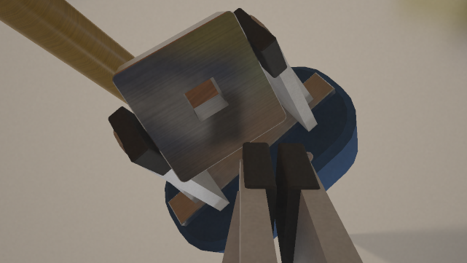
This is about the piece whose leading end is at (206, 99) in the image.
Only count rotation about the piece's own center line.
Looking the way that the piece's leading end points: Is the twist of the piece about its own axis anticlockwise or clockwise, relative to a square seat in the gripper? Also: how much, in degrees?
10° anticlockwise
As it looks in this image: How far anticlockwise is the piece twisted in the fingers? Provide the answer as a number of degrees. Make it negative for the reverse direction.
-10
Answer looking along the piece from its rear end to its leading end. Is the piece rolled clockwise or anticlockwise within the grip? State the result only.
anticlockwise
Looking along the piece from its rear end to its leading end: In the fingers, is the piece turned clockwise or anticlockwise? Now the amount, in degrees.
10° anticlockwise
